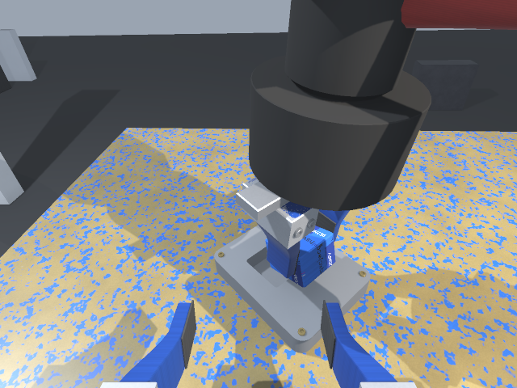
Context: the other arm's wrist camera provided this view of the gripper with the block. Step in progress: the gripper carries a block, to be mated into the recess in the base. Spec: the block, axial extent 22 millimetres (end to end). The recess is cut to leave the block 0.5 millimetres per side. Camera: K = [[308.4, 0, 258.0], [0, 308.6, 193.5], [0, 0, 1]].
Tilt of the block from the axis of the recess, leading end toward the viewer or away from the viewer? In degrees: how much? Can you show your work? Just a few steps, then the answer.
If it were straight, the block would be seen about 40° from end-on
It's seen about 50° from end-on
Its upper end leans 50 - 40 = 10° away from the viewer, so its leading end points toward the viewer
Final answer: 10° toward
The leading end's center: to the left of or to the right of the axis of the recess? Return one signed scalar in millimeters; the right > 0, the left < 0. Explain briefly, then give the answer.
Leading end at (302, 264), recess at (276, 261)
Gap along the axis ≈ 11.9 mm
Pushed straight in, it lands at (301, 276)
Its miss has a component of 25.4 px to the right
Scale that way ≈ 1.52 px/mm
Offset = 25.4 / 1.52 = 16.7 mm
Final answer: 16.7
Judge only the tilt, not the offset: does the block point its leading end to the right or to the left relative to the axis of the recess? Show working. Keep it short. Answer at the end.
Leading end at (302, 264)
10 mm back along its center line: (300, 251)
If it were straight, that would be at (303, 253)
The difference has a component of 2.8 px to the left
At about 1.67 px/mm, that's 2.8 / 1.67 = 1.7 mm
Its upper end leans asin(1.7 / 10) = 10° that way, so its leading end points to the right
Final answer: Right
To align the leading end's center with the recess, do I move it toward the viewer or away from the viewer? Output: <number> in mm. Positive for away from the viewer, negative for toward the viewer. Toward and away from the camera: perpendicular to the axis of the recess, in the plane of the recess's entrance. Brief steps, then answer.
Leading end at (302, 264), recess at (276, 261)
Gap along the axis ≈ 11.9 mm
Pushed straight in, it lands at (301, 276)
Its miss has a component of 13.4 px toward the viewer
Scale that way ≈ 1.2 px/mm
Offset = 13.4 / 1.2 = 11.2 mm
Final answer: 11.2
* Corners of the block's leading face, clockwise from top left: (271, 267), (301, 245), (335, 262), (304, 288)
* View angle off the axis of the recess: 41°
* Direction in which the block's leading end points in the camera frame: [0.18, 0.88, 0.44]
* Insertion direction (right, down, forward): [0.03, 0.80, 0.60]
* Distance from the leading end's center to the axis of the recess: 20.0 mm
